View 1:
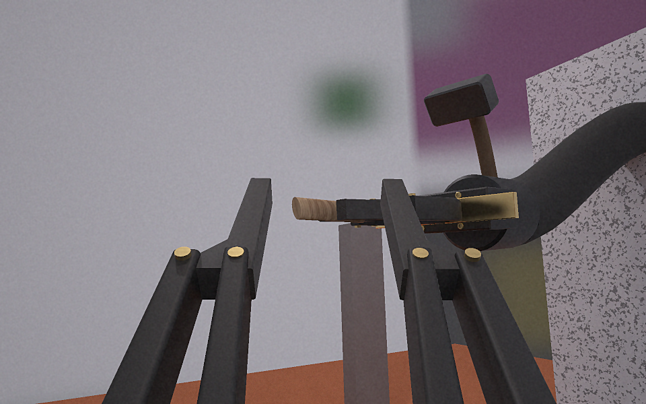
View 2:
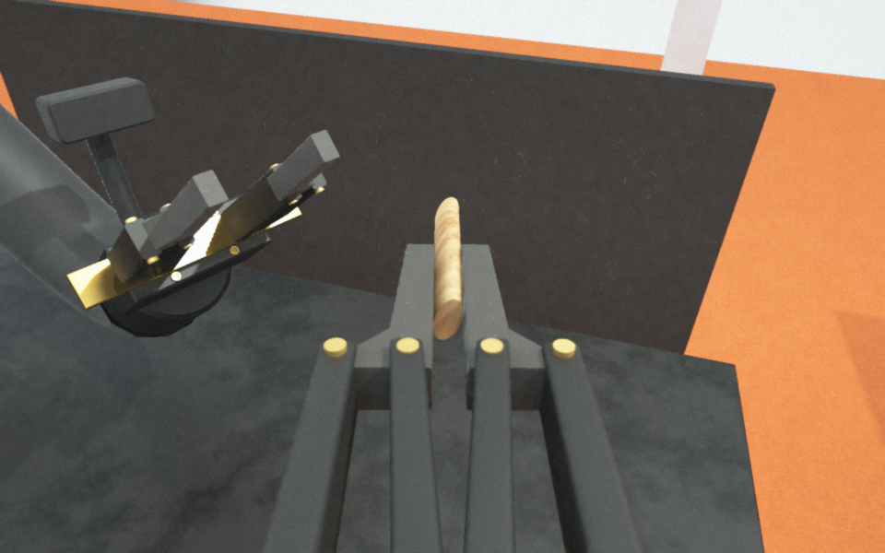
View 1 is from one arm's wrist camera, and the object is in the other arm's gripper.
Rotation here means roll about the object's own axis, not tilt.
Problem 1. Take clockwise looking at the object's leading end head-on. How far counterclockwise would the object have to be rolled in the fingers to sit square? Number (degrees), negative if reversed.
-17
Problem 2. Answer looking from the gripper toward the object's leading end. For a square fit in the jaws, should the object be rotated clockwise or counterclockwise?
Counterclockwise
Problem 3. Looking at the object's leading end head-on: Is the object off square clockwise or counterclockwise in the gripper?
Counterclockwise
